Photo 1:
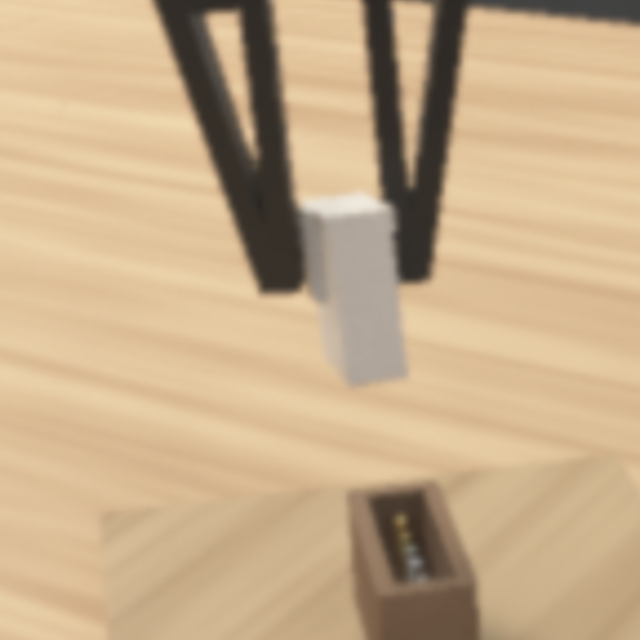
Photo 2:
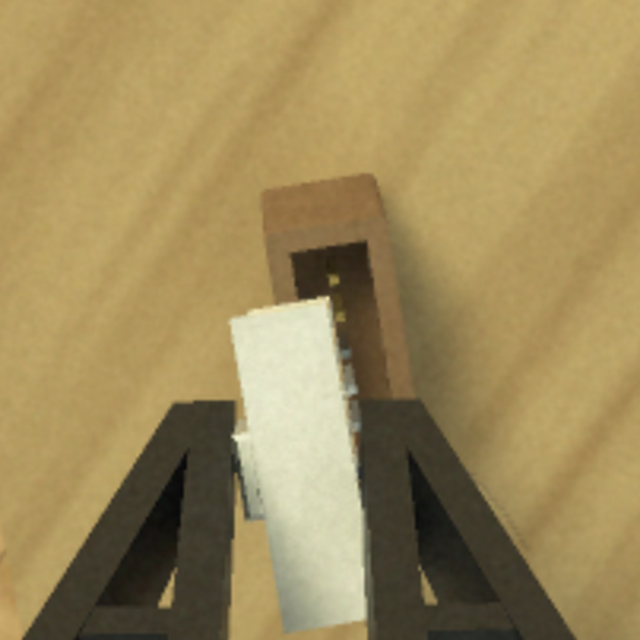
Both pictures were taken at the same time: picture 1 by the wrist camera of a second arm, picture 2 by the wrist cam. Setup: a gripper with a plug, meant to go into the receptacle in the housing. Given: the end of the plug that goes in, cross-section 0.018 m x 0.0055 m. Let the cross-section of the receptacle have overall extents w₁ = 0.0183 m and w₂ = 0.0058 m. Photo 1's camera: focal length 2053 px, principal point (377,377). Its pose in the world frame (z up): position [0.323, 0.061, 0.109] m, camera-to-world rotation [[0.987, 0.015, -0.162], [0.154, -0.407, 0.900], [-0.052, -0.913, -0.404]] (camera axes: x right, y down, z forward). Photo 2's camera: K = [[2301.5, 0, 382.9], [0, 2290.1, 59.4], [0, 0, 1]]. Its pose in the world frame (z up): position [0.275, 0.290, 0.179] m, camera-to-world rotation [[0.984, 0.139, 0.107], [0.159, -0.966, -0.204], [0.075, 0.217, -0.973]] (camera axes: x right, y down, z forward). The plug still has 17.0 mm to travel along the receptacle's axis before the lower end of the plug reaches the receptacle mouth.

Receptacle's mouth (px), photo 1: (409,534)
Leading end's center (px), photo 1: (364,369)
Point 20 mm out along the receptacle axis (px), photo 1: (399,342)
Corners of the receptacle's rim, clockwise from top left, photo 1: (365,495), (423,489), (457,577), (394,585)
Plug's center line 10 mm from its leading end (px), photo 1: (351,263)
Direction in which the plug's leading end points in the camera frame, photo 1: [0.12, 0.98, 0.17]
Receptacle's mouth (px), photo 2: (346,360)
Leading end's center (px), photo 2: (312,433)
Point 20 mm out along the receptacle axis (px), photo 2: (364,463)
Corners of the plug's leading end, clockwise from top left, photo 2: (249,310), (329,296), (375,556), (295,570)
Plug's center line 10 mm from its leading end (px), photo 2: (307,455)
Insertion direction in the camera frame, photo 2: [-0.07, -0.22, 0.97]
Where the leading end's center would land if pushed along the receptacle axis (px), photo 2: (302,348)
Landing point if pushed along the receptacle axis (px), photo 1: (374,531)
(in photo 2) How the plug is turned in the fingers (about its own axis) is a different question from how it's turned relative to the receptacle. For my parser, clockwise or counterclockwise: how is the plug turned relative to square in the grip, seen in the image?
counterclockwise
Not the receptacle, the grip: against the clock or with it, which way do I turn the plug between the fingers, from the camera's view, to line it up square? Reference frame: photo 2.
with
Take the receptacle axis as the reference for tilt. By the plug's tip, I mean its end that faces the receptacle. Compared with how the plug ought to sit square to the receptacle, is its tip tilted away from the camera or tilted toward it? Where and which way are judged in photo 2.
Away from the camera
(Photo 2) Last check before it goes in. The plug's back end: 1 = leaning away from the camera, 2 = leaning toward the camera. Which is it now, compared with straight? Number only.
2
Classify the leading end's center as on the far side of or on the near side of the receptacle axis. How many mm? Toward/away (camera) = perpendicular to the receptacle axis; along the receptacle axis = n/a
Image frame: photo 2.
Near side, 1.5 mm
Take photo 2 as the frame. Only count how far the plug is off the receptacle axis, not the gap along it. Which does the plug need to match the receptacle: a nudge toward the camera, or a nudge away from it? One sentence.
It needs a nudge away from the camera.
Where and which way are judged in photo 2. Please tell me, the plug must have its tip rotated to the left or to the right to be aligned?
To the left.
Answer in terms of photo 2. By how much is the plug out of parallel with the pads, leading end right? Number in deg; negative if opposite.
2
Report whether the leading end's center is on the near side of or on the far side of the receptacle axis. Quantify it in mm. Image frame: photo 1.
Far side, 1.1 mm
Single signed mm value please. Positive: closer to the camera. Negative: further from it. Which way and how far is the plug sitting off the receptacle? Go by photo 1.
-1.1
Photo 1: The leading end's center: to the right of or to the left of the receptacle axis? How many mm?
Left, 3.3 mm
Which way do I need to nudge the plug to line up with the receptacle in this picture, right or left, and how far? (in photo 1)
Right, 3.3 mm
